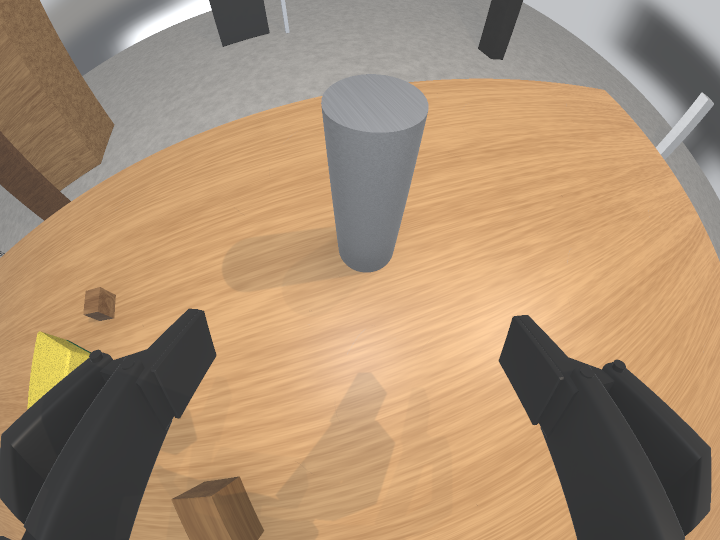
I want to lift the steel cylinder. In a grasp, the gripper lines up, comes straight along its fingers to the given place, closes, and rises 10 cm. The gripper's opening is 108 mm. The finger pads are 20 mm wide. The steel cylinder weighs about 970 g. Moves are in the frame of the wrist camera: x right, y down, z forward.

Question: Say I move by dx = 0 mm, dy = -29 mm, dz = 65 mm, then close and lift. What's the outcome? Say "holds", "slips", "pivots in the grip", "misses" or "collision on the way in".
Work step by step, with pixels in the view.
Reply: Open fingertips: [265, 260] and [453, 264]
Their height above the table: 27 mm
Way in: clear.
The fingers overlap it by 3 mm from their tips.
They meet a corner or a slope.
That's too steep for friction to hold.
Answer: slips

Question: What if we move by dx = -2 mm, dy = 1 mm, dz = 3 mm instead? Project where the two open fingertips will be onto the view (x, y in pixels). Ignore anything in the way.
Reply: [211, 334] and [497, 340]

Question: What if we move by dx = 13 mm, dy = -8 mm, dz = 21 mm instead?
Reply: [260, 306] and [508, 309]
